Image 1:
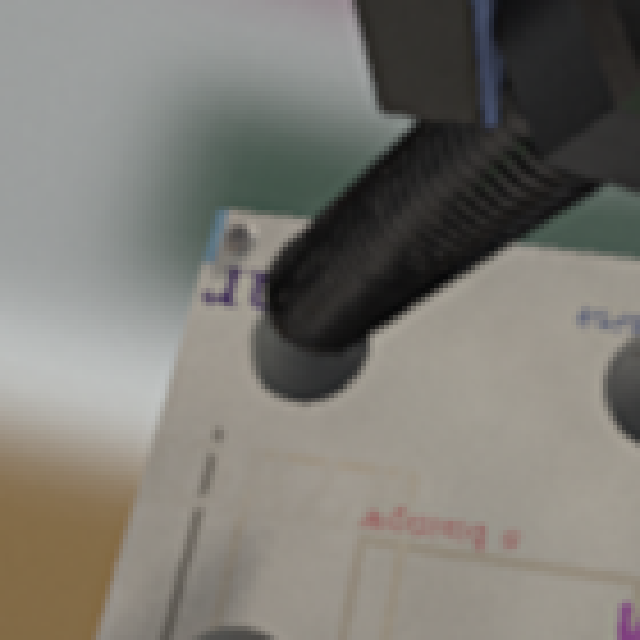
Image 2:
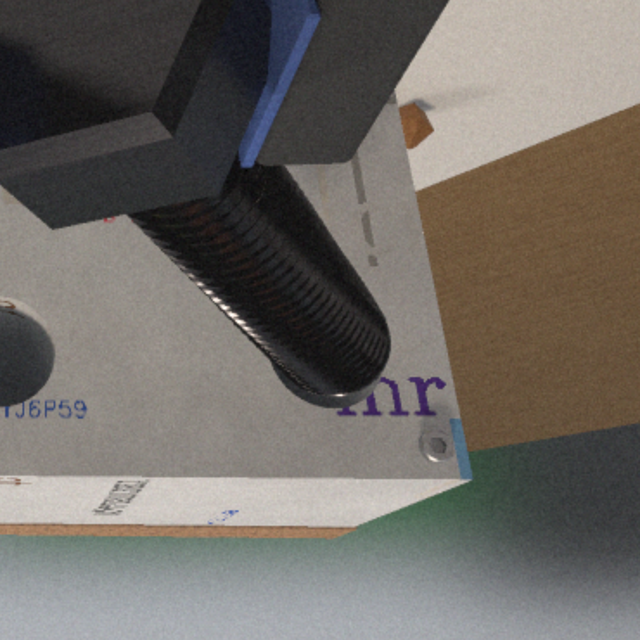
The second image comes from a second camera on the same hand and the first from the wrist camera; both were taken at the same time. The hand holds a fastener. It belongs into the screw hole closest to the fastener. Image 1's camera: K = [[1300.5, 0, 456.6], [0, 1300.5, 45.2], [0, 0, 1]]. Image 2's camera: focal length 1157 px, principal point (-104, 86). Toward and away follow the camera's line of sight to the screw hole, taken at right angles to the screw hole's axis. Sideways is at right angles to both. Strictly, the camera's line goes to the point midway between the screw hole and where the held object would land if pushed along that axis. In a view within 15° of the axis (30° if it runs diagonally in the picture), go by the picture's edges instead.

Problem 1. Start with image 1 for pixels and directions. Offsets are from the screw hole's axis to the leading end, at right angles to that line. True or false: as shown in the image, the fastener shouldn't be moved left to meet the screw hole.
False

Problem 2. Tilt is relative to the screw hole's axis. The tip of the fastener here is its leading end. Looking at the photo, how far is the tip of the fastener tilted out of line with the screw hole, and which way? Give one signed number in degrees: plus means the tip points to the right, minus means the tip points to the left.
-21°

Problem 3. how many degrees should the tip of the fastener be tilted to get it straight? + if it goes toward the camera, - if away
+18°
